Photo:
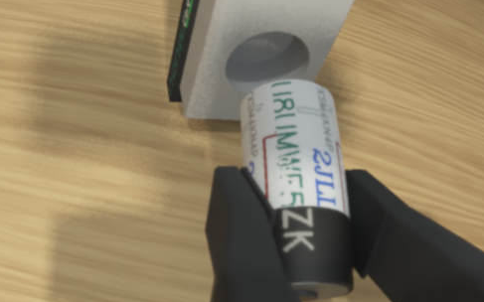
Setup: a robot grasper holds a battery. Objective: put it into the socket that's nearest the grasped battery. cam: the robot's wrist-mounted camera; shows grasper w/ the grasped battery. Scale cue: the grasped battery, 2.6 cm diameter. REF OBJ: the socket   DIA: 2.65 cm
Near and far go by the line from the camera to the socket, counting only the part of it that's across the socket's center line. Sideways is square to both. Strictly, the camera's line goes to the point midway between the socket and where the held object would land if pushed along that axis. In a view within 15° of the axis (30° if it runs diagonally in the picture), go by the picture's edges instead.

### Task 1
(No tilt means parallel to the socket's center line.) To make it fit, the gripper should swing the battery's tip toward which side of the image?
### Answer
Left

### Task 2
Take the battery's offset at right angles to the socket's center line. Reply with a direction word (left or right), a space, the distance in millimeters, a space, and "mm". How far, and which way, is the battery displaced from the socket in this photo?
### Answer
right 1.2 mm

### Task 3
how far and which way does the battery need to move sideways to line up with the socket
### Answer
1.2 mm left

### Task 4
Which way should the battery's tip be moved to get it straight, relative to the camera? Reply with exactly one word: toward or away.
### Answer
away

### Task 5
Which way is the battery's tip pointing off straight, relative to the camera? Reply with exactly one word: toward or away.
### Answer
toward

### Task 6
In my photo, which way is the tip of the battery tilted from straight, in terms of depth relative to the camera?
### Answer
Toward the camera

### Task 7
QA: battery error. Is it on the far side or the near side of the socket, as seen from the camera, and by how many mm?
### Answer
Near side, 1.6 mm

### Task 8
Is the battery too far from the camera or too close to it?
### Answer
Too close to the camera, by 1.6 mm.
